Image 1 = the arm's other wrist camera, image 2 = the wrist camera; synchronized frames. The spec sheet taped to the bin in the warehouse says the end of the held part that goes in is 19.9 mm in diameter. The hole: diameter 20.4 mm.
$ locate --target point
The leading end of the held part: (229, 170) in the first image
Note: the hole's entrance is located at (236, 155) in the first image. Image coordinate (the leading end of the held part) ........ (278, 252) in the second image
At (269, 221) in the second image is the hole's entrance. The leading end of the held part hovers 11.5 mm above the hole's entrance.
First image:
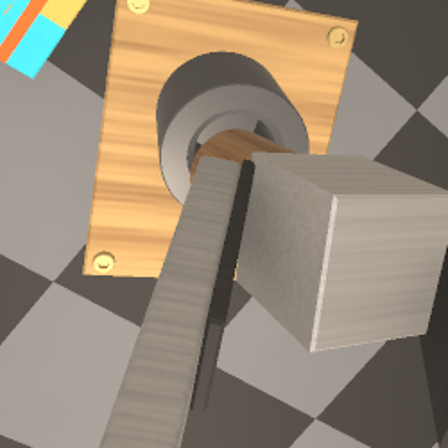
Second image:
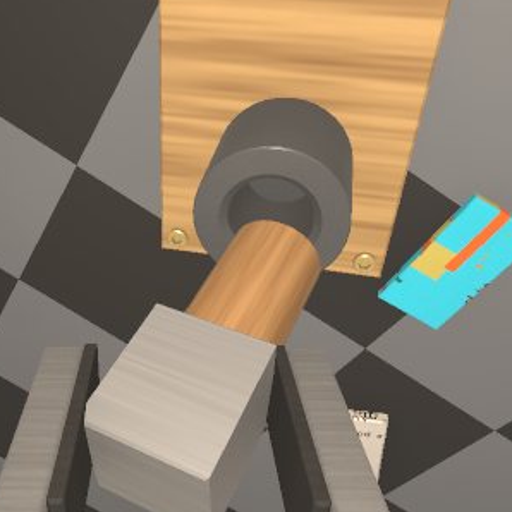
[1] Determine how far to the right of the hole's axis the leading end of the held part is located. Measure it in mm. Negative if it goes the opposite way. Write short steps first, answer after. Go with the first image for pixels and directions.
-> Tip at (229, 170), hole at (236, 155)
Gap along the axis ≈ 11.5 mm
Pushed straight in, it lands at (223, 151)
Its miss has a component of 11.1 px left
Scale that way ≈ 4.17 px/mm
Offset = 11.1 / 4.17 = 2.7 mm
Answer: -2.7

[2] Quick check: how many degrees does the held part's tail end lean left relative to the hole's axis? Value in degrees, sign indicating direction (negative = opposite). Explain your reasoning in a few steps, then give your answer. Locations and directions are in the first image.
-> Tip at (229, 170)
50 mm back along its center line: (353, 248)
If it were straight, that would be at (272, 303)
The difference has a component of 95.0 px right
At about 6.43 px/mm, that's 95.0 / 6.43 = 14.8 mm
Its tail end leans asin(14.8 / 50) = 17° that way, so its tip points left
Answer: -17

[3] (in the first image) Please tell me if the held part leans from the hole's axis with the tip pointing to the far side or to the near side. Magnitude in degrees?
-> far side, 3°

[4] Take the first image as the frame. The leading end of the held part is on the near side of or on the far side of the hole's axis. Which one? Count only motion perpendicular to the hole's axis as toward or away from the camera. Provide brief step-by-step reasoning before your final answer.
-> The first image: tip at (229, 170), hole at (236, 155)
The second image: tip at (278, 252), hole at (269, 221)
Let g be the gap along the axis, d the offset away from the first image's camera, and s the offset to the right in the first image
s ≈ -2.7 mm
In the first image it looks 2.6 mm out along the axis: 0.41 g + 0.91 d + 0.02 s = 2.6
In the second image it looks 6.1 mm out along the axis: 0.5 g - 0.72 d + 0.48 s = 6.1
Solving: g = 11.5 mm, d = -2.3 mm
Answer: near side
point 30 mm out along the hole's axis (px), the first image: (258, 213)
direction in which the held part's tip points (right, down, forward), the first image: [-0.51, -0.18, 0.84]
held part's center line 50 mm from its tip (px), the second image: (171, 437)
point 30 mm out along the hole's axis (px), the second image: (251, 298)
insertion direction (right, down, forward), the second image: [0.24, -0.59, 0.77]
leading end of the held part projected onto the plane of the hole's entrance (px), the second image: (283, 226)
